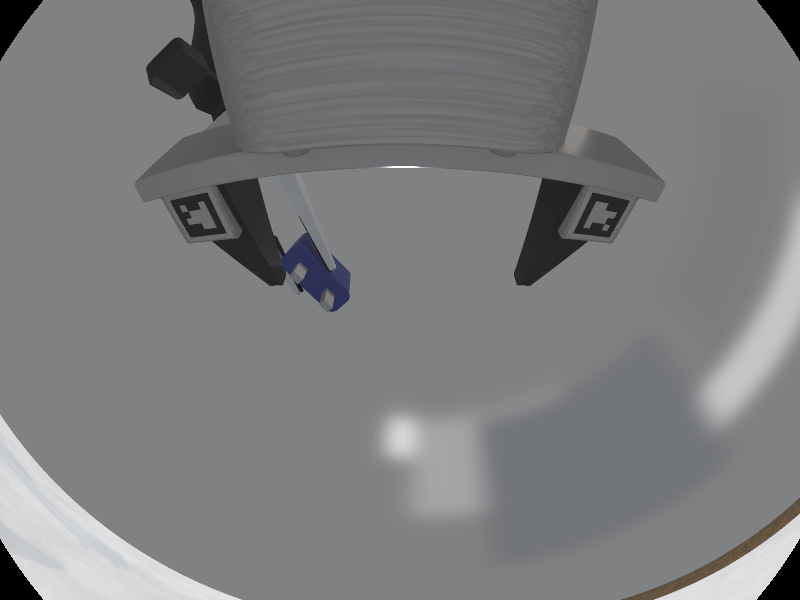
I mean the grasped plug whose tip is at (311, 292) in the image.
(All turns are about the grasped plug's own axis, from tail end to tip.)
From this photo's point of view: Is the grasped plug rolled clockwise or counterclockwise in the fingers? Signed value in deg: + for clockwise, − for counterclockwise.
-8
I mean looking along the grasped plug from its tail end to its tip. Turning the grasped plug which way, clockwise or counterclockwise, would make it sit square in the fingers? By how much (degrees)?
counterclockwise, 8°
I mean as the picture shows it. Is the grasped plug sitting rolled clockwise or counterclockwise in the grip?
counterclockwise
